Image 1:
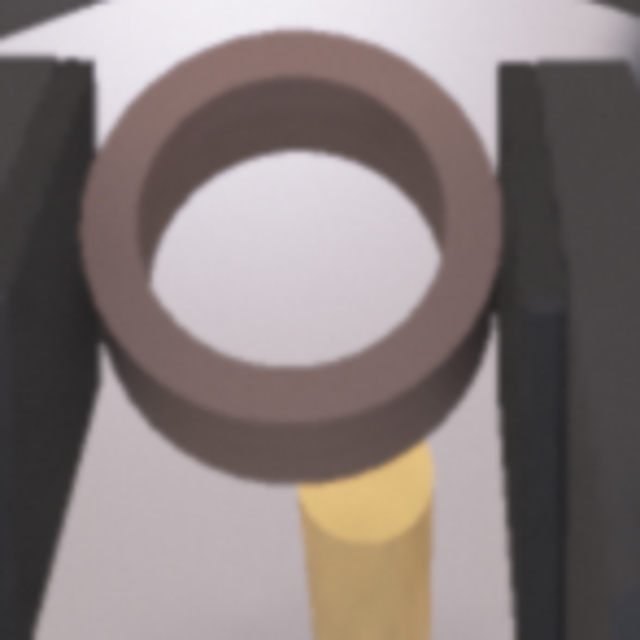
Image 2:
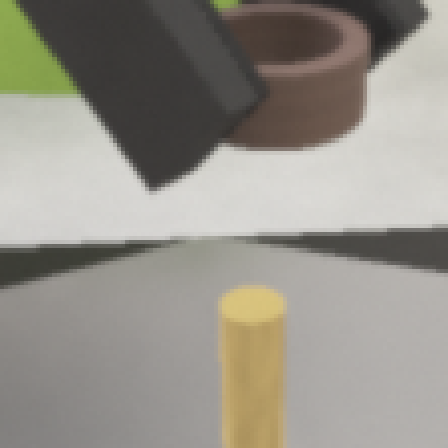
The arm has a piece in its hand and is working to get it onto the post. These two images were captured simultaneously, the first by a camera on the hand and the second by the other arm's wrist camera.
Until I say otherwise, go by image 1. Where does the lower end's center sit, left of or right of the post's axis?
left
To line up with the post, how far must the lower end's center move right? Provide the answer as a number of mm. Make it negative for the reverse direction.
+3.6
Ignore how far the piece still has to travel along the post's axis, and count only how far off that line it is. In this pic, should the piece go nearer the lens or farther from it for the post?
Nearer
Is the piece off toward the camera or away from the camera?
away from the camera
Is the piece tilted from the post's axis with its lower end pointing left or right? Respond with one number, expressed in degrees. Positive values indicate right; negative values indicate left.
-0.2
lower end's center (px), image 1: (297, 288)
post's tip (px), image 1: (364, 473)
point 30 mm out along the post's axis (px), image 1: (357, 301)
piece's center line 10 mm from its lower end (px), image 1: (291, 217)
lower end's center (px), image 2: (274, 110)
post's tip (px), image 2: (252, 304)
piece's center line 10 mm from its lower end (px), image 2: (274, 39)
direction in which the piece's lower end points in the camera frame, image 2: [0.01, 0.81, 0.59]
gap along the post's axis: 29.7 mm
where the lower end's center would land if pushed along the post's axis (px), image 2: (273, 296)
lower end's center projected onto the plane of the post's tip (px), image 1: (312, 458)
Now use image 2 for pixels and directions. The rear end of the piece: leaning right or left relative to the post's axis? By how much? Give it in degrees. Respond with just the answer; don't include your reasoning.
0.0°
